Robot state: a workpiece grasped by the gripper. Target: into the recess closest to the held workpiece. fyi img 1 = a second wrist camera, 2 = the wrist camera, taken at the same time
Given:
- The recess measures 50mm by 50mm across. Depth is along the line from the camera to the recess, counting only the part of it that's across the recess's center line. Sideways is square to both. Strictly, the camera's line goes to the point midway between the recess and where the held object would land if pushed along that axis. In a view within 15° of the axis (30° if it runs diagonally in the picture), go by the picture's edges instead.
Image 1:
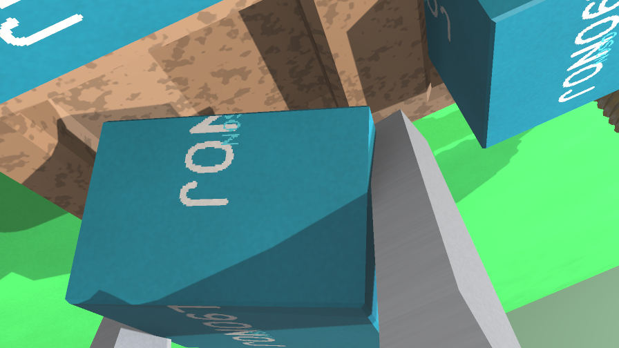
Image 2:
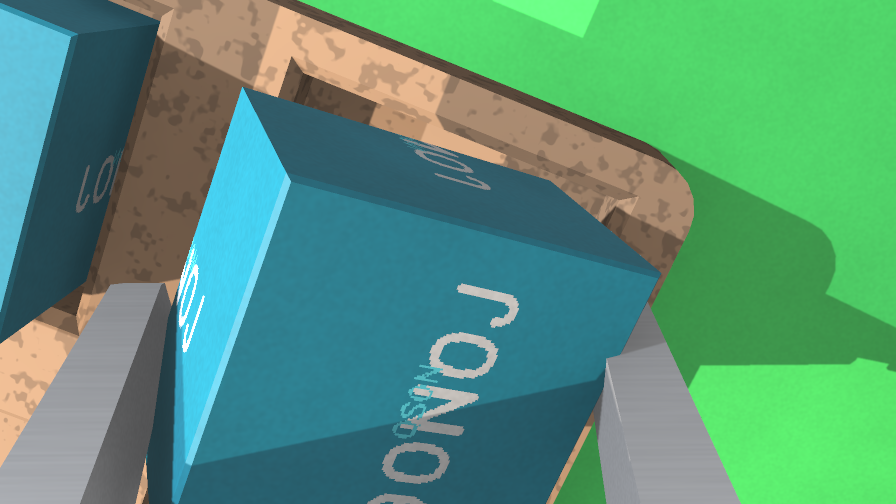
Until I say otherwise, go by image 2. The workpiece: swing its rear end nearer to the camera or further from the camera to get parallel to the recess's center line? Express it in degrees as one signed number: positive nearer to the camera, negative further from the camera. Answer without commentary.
0

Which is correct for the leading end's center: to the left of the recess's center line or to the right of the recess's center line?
Left

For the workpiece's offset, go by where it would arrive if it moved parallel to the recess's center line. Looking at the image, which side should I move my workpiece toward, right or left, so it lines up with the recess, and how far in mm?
Right, 7.1 mm

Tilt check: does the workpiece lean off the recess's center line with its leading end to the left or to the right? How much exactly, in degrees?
Left, 24 deg

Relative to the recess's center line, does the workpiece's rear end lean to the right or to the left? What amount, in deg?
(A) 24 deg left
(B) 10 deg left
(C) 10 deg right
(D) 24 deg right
D

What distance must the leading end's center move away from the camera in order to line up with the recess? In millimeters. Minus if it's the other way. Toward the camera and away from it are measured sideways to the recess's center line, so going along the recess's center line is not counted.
2.4

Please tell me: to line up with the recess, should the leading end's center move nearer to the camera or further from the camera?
Further

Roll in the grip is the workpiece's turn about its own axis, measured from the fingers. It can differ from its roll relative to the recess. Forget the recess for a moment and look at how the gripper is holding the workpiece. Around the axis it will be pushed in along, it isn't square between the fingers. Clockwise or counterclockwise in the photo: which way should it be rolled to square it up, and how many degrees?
counterclockwise, 23 degrees

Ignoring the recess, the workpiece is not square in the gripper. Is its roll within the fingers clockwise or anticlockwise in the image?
Clockwise
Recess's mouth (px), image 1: [213, 128]
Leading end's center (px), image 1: [268, 168]
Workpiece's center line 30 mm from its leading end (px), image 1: [254, 326]
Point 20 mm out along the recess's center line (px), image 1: [243, 214]
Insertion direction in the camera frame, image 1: [-0.35, -0.82, 0.45]
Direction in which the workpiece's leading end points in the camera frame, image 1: [0.06, -0.92, 0.40]
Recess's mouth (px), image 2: [401, 290]
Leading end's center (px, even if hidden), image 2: [350, 285]
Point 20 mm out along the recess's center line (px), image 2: [385, 340]
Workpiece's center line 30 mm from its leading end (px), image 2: [414, 408]
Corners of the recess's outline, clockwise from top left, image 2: [300, 74], [620, 203], [490, 480], [200, 370]
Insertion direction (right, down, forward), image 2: [0.06, -0.29, 0.96]
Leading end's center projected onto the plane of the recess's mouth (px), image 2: [363, 259]
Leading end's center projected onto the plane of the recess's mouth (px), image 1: [249, 119]
